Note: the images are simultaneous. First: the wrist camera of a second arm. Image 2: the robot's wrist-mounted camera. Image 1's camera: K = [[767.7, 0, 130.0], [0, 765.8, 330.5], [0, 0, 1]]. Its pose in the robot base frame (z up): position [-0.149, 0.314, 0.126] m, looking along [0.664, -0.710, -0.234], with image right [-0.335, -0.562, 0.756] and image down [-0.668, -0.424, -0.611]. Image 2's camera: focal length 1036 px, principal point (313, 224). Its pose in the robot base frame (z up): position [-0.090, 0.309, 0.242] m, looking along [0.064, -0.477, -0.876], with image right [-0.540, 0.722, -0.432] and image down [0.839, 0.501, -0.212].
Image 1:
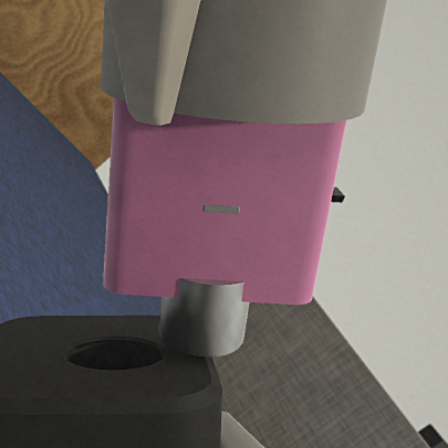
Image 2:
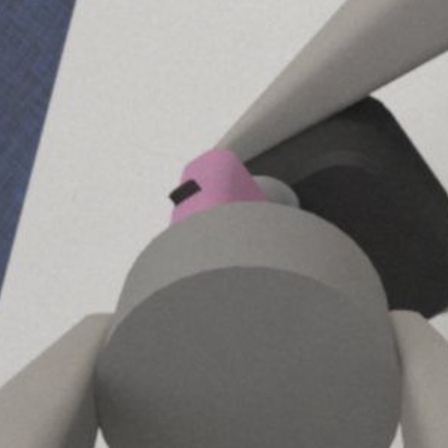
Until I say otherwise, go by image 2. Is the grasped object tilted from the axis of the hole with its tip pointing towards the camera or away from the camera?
away

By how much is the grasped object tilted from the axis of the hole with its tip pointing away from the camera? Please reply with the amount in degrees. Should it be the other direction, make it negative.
9

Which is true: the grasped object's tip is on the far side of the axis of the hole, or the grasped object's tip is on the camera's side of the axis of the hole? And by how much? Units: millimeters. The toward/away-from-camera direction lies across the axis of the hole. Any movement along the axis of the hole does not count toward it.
camera's side, 9.2 mm

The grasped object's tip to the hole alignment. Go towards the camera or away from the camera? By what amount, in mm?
away, 9.2 mm

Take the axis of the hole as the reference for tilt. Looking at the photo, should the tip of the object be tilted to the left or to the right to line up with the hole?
To the right.

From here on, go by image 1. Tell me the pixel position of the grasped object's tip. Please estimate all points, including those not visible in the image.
(200, 337)

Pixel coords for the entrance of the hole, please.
(114, 352)

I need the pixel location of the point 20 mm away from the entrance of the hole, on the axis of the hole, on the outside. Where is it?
(113, 218)

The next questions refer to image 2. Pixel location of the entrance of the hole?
(308, 262)

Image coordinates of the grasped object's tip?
(260, 212)

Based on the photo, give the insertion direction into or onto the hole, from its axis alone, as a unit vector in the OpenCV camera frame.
[0.07, -0.54, 0.84]

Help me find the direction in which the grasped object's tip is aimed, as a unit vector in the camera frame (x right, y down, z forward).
[-0.02, -0.41, 0.91]

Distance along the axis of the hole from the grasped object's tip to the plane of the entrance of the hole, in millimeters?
2.2 mm

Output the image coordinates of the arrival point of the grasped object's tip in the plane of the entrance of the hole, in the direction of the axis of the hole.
(261, 205)

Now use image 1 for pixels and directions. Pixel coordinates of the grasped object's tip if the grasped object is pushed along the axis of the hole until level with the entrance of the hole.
(200, 351)

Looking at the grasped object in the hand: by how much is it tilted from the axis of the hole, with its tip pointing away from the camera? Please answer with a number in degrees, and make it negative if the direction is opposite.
9

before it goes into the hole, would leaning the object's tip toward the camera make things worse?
no

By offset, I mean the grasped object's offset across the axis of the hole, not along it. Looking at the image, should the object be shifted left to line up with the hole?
Yes
